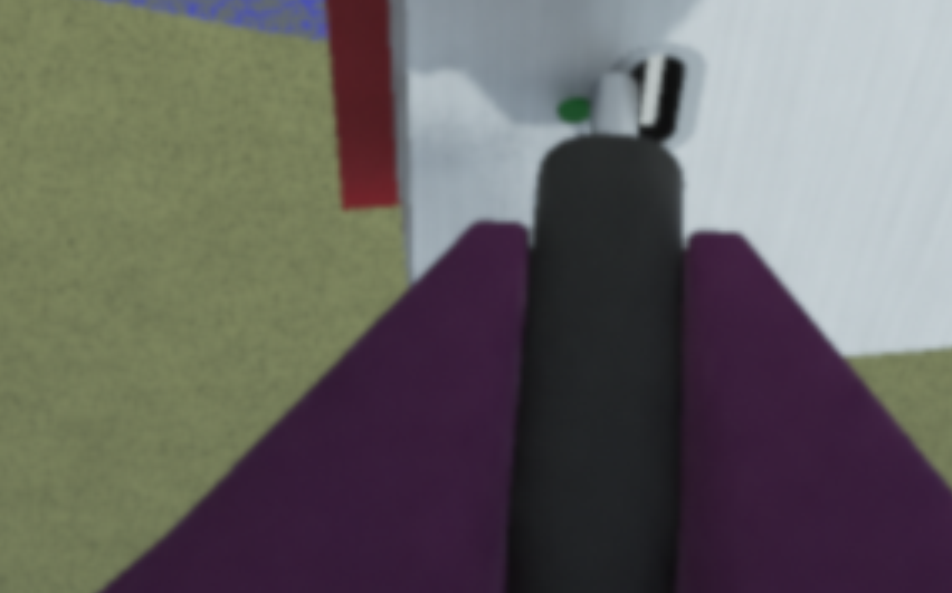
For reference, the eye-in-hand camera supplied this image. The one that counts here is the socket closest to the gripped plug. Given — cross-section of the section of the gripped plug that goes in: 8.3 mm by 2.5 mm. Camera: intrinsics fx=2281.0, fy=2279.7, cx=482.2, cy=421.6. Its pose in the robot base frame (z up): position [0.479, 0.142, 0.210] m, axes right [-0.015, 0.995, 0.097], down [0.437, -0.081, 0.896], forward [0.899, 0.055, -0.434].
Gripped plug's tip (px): (612, 130)
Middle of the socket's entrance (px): (653, 102)
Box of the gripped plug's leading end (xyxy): [588, 70, 638, 188]
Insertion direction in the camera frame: [-0.10, -0.90, 0.43]
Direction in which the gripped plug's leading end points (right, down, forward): [0.07, -0.72, 0.69]
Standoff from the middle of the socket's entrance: 1 mm
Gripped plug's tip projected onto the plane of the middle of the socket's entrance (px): (609, 109)
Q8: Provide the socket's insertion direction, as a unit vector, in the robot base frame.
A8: [0.00, 0.00, -1.00]
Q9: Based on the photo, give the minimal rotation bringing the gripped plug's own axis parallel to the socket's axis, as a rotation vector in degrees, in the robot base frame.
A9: [-10, 18, 0]
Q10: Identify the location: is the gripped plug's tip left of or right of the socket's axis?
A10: Left
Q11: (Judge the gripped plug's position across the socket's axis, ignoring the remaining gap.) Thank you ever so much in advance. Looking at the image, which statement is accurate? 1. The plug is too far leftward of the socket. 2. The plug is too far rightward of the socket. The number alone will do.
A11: 1
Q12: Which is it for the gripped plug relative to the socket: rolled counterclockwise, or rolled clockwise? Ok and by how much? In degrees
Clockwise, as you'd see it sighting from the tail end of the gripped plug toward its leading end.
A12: 1° counterclockwise
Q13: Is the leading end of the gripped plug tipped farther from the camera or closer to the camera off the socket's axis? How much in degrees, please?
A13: 19° farther
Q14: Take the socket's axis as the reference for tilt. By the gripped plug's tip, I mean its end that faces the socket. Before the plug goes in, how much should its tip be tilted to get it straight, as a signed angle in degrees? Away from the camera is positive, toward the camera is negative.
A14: -19°
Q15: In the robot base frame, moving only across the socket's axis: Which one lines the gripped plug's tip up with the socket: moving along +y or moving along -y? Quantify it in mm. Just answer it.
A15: 2 mm +y
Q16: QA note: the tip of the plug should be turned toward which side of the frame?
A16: Left
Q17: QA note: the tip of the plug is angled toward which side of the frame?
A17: Right
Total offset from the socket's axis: 2 mm
